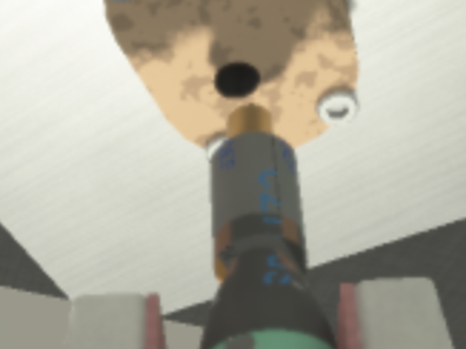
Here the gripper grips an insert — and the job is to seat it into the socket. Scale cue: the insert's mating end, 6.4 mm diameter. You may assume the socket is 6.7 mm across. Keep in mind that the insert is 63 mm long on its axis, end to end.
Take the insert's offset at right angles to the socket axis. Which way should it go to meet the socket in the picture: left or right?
Left
